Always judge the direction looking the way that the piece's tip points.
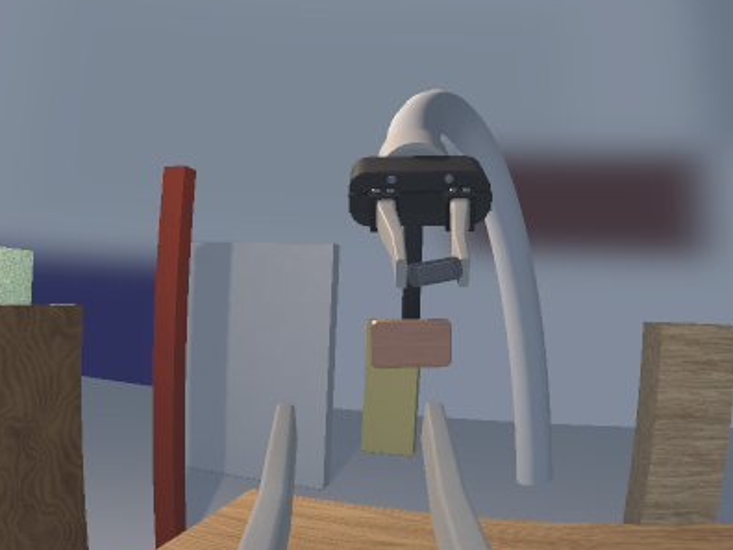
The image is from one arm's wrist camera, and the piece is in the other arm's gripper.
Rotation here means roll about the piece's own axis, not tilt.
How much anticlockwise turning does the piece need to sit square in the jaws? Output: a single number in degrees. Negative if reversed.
+10

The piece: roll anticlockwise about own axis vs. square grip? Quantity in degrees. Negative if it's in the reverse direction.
-10
